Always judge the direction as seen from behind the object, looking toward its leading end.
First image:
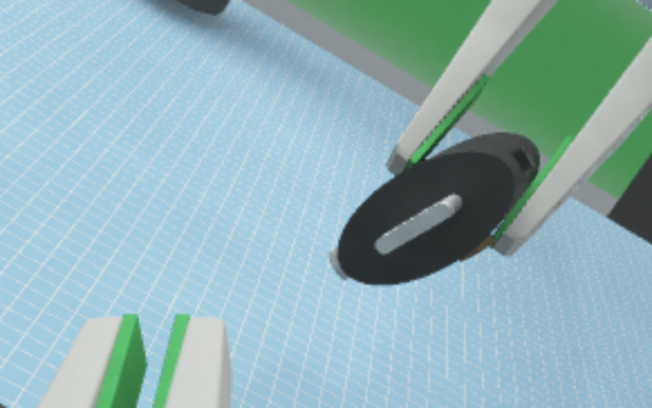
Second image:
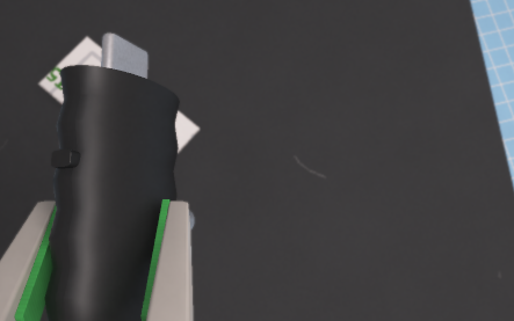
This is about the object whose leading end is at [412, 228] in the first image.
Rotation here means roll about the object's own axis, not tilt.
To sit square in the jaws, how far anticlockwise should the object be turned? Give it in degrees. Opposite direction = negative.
-23.3
